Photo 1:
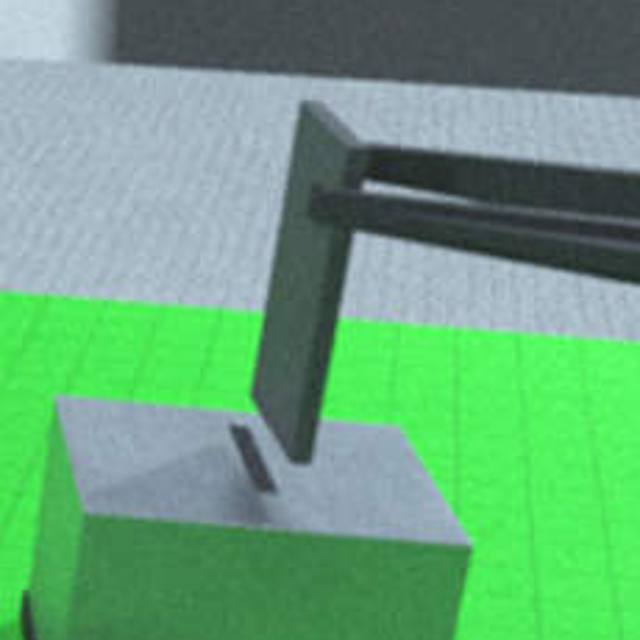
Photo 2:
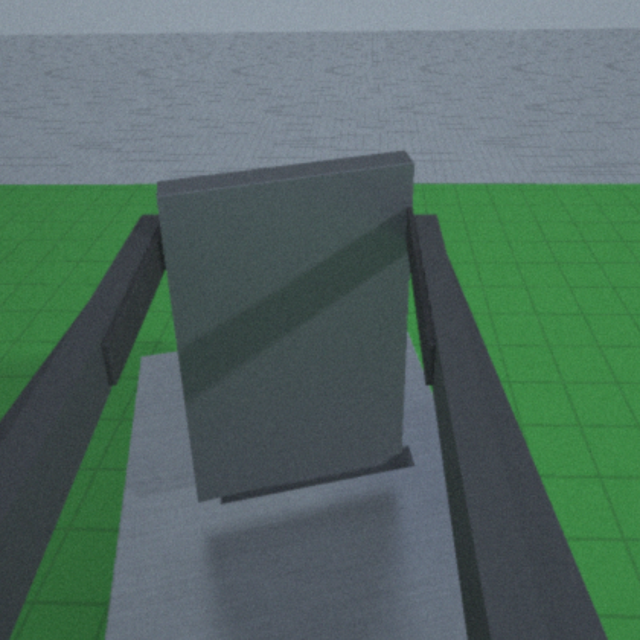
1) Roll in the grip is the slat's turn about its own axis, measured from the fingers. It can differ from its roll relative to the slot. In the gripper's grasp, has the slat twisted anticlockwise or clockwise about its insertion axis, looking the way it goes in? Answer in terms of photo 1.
Anticlockwise
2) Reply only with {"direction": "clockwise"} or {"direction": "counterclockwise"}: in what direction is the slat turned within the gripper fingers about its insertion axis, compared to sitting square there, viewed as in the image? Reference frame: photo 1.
{"direction": "counterclockwise"}
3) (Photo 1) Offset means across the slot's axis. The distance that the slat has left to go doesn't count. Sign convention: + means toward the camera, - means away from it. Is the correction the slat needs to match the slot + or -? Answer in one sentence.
The correction is -.
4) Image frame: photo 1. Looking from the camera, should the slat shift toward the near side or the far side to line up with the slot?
Far side
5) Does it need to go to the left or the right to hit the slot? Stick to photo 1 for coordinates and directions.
left
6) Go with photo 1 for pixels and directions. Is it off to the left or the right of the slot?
right
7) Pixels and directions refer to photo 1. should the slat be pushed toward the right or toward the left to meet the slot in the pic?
toward the left
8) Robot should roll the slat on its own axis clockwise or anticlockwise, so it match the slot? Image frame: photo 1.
clockwise
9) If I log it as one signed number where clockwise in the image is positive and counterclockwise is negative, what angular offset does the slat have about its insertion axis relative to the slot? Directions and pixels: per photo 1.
-3.1°
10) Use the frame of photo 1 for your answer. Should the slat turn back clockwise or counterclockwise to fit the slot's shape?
clockwise
